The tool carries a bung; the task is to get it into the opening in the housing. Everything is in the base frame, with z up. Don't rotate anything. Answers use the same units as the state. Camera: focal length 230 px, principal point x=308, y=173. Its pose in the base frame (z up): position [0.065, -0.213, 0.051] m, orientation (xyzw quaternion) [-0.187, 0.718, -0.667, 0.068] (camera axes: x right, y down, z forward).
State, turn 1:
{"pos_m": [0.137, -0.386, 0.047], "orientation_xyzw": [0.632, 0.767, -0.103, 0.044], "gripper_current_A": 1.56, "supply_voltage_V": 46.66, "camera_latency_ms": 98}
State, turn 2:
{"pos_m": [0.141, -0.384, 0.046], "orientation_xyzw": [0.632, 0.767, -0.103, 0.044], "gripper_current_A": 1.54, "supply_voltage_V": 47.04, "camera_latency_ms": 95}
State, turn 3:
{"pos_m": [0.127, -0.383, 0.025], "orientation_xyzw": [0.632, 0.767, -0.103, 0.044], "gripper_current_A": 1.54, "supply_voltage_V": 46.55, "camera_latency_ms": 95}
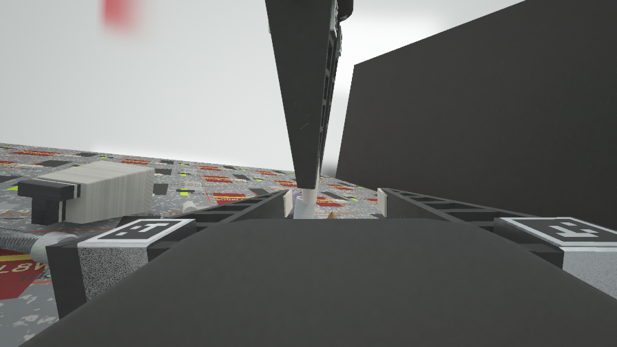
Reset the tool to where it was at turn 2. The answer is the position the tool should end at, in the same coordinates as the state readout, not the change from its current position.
[0.141, -0.384, 0.046]
